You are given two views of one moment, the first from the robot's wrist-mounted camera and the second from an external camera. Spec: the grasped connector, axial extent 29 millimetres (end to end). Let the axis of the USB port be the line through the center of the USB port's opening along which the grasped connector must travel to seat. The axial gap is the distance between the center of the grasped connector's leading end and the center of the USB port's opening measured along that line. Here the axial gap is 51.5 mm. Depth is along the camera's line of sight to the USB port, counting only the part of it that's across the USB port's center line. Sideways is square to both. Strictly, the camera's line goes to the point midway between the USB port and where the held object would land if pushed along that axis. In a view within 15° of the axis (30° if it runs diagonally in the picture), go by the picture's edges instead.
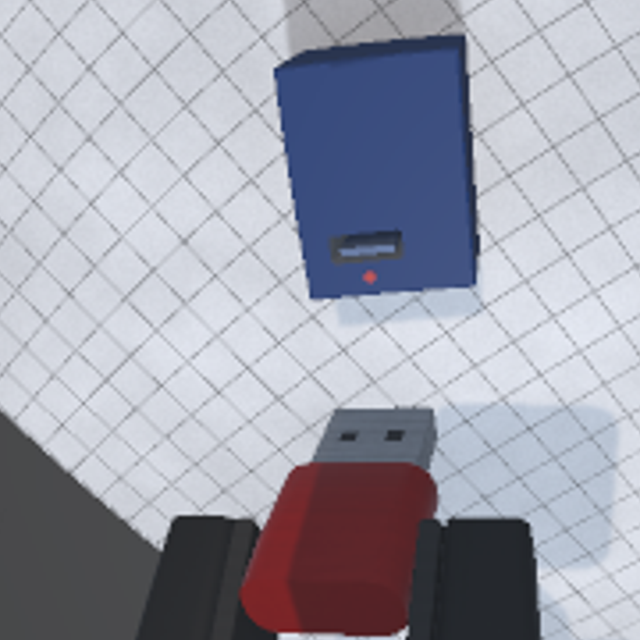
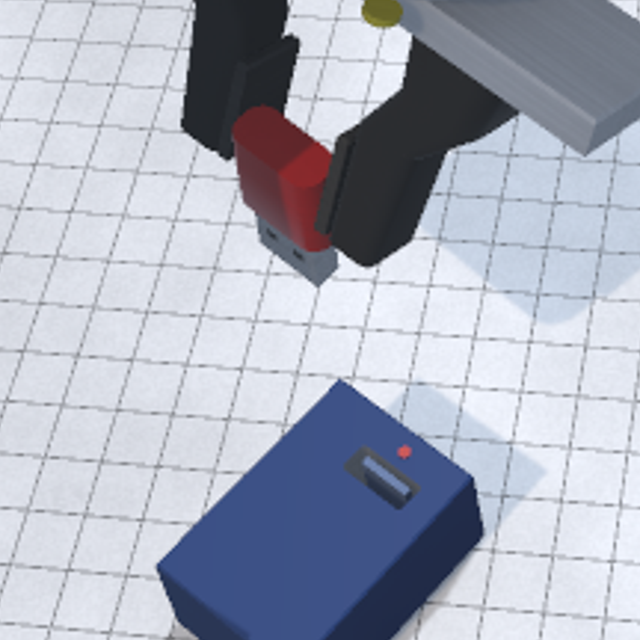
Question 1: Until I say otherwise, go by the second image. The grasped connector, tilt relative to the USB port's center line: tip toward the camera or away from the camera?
Away

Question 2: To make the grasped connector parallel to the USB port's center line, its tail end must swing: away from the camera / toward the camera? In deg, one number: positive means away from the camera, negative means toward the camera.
4

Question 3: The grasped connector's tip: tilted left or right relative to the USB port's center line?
Left

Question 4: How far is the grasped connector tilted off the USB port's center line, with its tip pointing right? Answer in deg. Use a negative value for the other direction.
-3

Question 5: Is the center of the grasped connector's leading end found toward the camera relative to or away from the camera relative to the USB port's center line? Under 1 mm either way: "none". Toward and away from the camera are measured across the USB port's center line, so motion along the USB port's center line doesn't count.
Away

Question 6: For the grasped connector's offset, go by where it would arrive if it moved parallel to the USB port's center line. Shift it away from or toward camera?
Toward
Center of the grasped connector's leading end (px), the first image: (385, 423)
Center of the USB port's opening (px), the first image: (366, 247)
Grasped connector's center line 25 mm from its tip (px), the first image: (332, 576)
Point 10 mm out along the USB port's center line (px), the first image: (356, 270)
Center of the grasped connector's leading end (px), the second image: (299, 255)
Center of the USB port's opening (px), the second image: (381, 477)
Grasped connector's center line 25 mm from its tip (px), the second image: (285, 162)
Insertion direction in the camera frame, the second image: [0.03, 0.69, 0.72]
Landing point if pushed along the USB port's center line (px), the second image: (346, 433)
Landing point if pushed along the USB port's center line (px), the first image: (424, 254)
